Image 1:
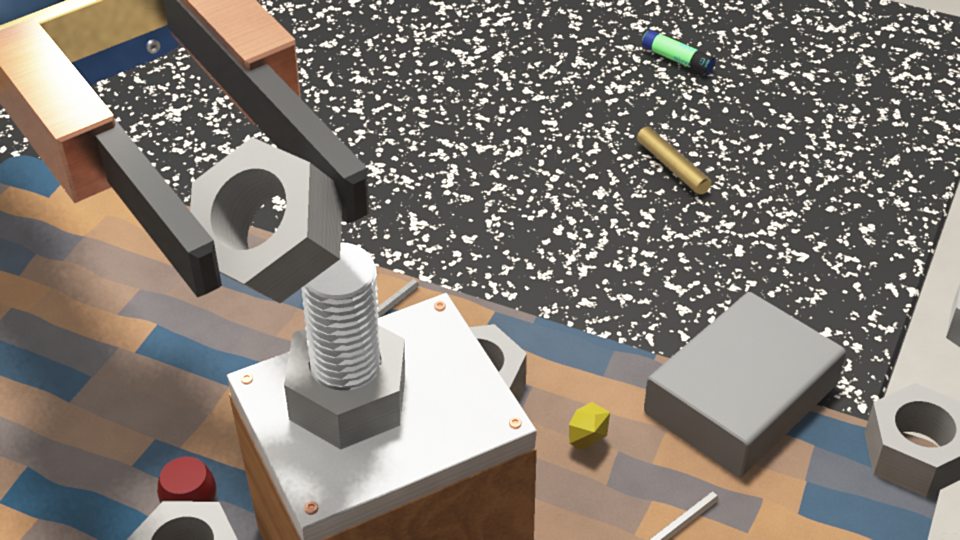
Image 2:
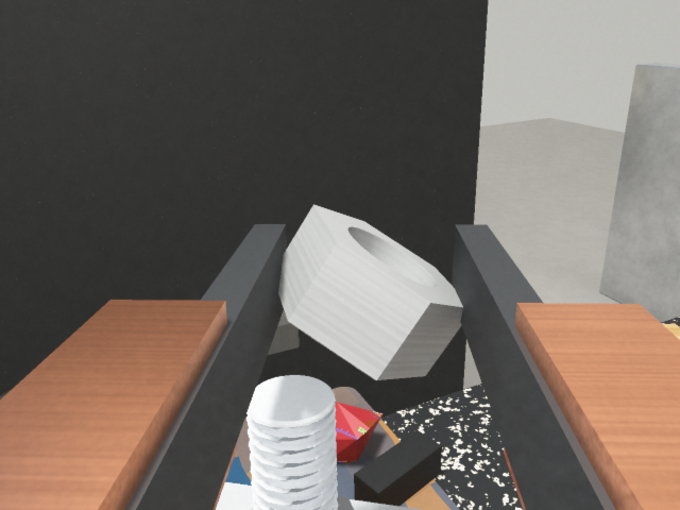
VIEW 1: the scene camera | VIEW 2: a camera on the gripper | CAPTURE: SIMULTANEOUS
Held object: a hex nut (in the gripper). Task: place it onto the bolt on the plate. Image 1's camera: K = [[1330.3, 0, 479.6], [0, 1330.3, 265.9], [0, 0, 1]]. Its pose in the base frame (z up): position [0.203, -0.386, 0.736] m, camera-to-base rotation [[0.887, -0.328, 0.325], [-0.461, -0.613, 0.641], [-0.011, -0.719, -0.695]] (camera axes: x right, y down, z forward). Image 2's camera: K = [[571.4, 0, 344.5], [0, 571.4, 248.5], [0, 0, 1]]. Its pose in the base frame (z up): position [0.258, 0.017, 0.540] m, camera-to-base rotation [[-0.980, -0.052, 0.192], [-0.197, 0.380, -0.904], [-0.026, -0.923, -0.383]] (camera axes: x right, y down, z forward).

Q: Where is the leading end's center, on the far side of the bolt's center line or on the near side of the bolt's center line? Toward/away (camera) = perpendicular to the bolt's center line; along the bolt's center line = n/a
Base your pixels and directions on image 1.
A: Near side
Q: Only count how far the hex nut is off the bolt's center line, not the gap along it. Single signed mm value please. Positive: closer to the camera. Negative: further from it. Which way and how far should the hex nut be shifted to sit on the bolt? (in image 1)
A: -3.5
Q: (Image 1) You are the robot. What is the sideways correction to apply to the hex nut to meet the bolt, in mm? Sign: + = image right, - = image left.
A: +15.1 mm
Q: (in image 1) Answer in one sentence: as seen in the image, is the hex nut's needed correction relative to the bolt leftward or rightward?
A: Its needed correction is rightward.
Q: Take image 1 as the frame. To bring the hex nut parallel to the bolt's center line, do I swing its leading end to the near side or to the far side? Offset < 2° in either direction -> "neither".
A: Near side
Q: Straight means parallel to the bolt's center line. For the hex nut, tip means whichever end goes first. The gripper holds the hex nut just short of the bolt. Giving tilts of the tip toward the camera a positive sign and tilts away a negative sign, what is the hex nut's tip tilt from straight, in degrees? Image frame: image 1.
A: -19.5°
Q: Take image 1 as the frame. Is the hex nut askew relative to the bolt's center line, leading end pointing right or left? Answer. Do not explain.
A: Right
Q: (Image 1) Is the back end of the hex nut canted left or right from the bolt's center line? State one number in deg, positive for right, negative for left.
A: -26.1
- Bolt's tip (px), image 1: (337, 268)
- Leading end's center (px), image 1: (283, 232)
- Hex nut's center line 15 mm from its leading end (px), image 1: (257, 215)
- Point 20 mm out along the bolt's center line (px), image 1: (334, 224)
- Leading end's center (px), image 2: (347, 325)
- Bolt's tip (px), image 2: (290, 396)
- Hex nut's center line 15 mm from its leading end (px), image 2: (380, 275)
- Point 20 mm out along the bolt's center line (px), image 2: (287, 327)
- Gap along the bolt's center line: 22.4 mm
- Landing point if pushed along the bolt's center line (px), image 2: (347, 405)
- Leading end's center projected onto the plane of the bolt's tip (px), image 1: (289, 282)
